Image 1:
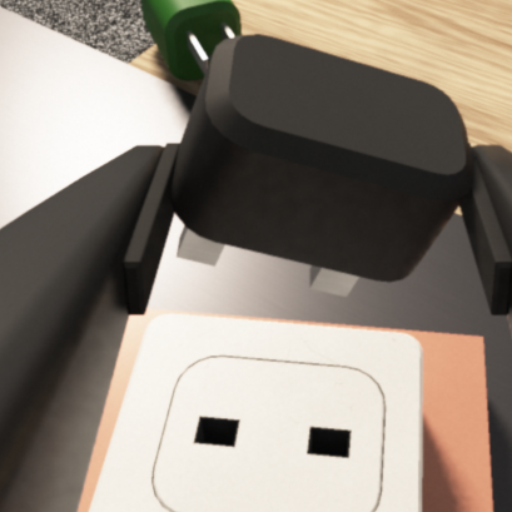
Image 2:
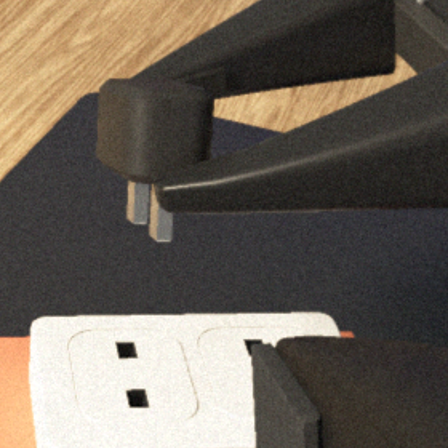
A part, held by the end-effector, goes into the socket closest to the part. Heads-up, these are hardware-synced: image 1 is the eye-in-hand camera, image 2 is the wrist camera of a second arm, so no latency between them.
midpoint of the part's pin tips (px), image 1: (262, 269)
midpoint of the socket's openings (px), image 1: (272, 436)
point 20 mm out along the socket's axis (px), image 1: (269, 375)
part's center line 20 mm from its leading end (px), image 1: (304, 189)
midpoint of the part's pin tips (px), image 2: (148, 230)
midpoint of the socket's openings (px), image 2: (131, 373)
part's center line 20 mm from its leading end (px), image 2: (151, 154)
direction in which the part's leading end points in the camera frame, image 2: [-0.03, 0.96, 0.28]
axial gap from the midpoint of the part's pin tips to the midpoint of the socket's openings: 0.0489 m
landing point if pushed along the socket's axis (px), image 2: (132, 373)
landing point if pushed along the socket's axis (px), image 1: (272, 436)
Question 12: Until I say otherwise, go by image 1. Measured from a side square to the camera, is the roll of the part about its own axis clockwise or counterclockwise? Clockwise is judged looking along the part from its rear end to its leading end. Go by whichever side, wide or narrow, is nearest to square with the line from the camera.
counterclockwise
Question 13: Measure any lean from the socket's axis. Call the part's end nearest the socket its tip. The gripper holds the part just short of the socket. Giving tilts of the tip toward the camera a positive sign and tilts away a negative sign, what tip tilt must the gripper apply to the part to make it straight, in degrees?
+5°
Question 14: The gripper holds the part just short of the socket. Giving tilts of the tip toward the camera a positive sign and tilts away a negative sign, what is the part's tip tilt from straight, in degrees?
-5°
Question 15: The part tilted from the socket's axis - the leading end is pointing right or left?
left
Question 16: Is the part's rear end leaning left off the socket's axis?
no
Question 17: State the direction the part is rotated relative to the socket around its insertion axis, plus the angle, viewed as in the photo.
counterclockwise, 6°
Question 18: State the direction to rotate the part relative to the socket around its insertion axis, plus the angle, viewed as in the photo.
clockwise, 6°
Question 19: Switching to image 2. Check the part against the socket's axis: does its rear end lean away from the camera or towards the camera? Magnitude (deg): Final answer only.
20° away
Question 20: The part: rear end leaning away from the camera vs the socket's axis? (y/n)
yes
